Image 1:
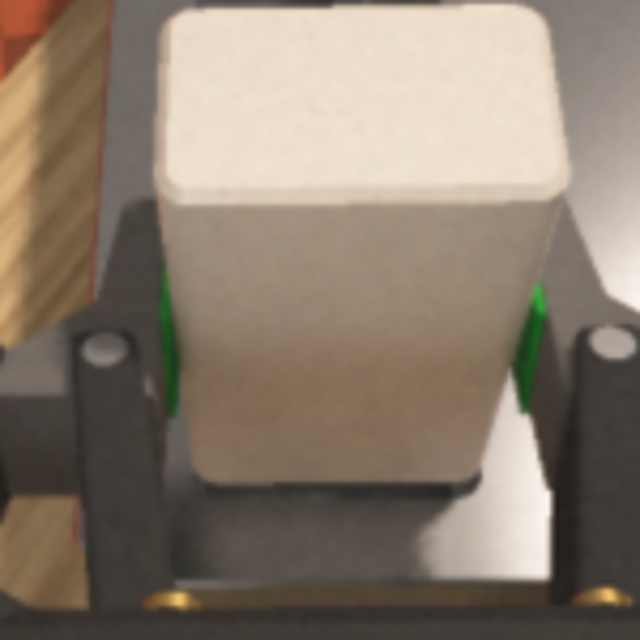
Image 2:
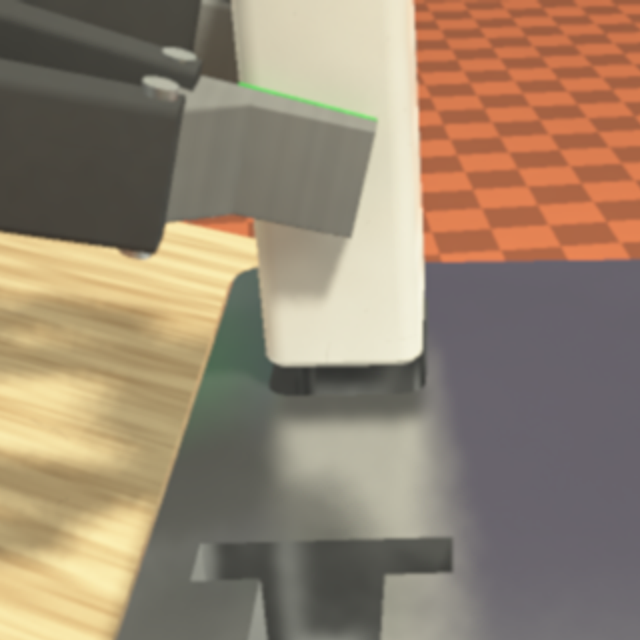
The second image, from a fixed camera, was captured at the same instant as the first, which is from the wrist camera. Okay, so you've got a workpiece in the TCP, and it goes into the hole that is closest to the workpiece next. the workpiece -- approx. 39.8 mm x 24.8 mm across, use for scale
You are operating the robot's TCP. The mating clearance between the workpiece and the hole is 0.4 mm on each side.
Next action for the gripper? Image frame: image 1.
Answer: It's lined up and straight, so slide it straight in.
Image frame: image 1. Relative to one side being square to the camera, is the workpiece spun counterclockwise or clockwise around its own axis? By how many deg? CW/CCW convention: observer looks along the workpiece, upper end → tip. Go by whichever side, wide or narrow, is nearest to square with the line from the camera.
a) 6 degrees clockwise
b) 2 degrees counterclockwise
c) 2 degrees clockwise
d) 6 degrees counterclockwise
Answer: d
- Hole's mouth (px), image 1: (335, 416)
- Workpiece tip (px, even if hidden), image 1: (334, 404)
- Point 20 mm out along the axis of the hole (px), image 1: (340, 350)
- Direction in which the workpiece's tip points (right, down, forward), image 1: [0.02, 0.53, 0.85]
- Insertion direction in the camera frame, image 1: [0.03, 0.53, 0.85]
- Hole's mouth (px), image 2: (353, 341)
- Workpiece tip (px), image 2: (350, 317)
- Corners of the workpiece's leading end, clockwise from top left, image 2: (294, 276), (417, 274), (414, 363), (273, 366)
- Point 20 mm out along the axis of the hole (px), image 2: (345, 232)
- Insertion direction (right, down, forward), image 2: [-0.02, 0.86, 0.51]
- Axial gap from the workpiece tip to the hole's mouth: 4.4 mm
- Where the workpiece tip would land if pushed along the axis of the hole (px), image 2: (352, 340)
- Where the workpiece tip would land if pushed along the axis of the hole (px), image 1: (333, 417)
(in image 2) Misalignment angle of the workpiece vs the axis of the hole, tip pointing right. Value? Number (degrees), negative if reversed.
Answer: 0
